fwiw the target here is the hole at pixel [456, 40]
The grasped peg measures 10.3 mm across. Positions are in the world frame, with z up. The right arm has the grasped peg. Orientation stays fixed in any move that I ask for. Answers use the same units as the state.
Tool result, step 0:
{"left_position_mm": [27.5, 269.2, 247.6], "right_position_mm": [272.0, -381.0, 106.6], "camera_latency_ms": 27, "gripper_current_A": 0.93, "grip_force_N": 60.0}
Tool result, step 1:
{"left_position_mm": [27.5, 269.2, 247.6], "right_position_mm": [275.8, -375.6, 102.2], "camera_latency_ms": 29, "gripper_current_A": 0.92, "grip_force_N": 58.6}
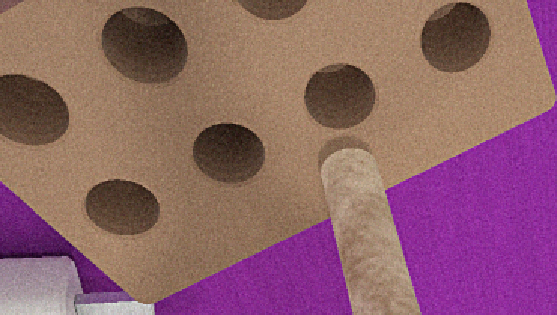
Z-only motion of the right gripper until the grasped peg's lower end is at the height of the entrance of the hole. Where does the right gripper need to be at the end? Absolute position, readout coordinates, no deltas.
[275.8, -375.6, 96.3]

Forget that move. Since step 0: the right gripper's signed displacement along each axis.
[3.8, 5.4, -4.4]

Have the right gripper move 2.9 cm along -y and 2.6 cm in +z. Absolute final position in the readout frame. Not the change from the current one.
[275.8, -404.6, 128.2]

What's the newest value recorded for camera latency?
29 ms
